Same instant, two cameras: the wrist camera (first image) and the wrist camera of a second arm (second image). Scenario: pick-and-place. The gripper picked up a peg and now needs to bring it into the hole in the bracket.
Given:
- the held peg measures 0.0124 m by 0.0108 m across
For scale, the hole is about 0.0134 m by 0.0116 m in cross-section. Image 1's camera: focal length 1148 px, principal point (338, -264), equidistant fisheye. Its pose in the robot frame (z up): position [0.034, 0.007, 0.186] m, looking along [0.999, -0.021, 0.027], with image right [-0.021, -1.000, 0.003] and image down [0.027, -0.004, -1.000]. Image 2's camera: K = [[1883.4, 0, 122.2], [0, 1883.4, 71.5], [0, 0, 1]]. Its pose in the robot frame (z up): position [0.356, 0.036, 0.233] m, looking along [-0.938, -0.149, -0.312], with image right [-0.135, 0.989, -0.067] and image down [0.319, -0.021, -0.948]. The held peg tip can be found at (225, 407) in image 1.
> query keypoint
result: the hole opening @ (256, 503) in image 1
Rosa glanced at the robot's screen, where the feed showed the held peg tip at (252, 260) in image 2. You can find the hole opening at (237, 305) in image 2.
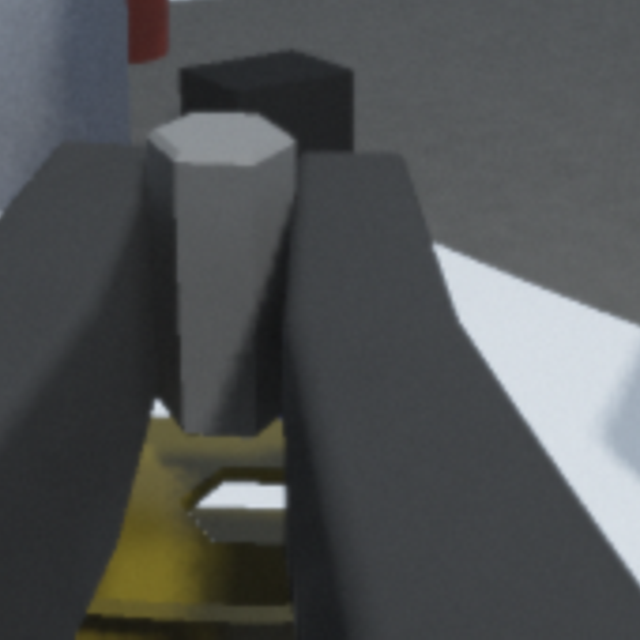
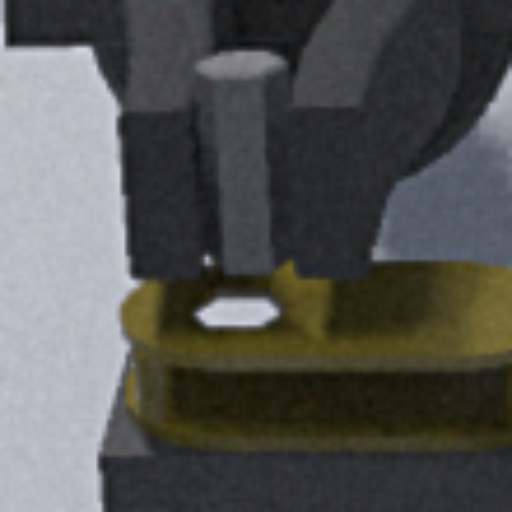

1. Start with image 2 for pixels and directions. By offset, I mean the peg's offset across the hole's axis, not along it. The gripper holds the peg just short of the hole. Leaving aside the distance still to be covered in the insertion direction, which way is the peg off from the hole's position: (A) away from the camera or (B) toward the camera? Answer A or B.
B

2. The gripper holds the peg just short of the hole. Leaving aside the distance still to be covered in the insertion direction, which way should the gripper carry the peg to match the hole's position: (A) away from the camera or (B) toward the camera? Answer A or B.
A

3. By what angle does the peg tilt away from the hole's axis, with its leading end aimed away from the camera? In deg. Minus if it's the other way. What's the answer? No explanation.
-3
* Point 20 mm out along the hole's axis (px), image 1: (250, 318)
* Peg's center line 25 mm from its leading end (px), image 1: (220, 161)
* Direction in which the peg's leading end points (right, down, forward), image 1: [-0.02, 1.00, 0.02]
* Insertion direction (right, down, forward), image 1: [0.00, 1.00, -0.03]
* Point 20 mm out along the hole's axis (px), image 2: (230, 169)
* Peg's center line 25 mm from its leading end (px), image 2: (242, 81)
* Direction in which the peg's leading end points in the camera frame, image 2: [0.07, 0.96, 0.27]
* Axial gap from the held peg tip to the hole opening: 8 mm
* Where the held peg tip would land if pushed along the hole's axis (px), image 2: (255, 317)
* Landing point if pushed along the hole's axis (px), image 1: (228, 479)
